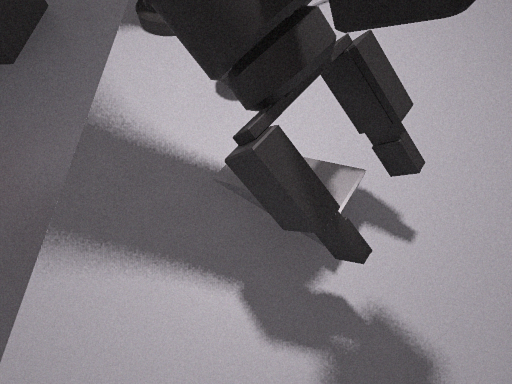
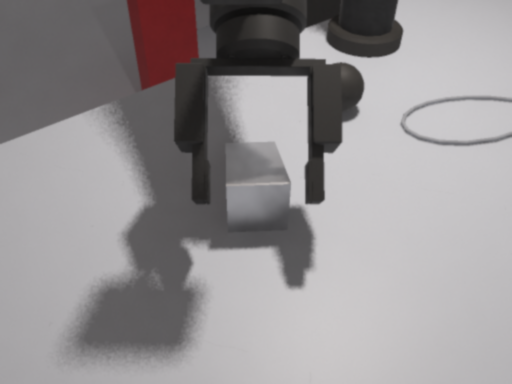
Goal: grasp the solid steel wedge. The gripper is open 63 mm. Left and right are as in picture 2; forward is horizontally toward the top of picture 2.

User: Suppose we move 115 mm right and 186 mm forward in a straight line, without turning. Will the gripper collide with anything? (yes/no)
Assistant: yes
